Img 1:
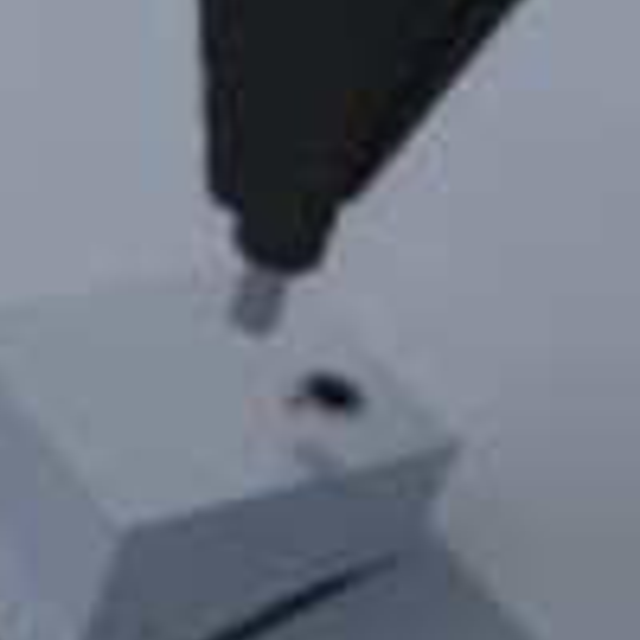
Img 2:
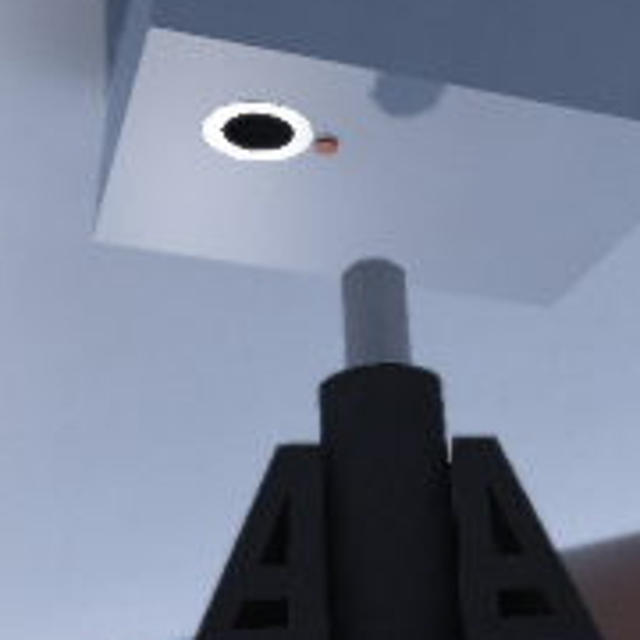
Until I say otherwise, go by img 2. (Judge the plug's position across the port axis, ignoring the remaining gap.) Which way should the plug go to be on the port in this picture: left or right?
left

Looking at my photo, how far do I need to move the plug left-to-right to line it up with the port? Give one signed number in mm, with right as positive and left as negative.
-10 mm

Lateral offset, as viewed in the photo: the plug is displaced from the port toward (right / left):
Right

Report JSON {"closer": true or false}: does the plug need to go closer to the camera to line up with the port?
{"closer": true}

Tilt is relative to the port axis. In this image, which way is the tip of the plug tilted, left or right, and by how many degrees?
Left, 3.8 degrees

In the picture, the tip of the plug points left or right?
left

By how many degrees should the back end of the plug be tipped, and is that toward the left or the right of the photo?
3.8°, toward the left.
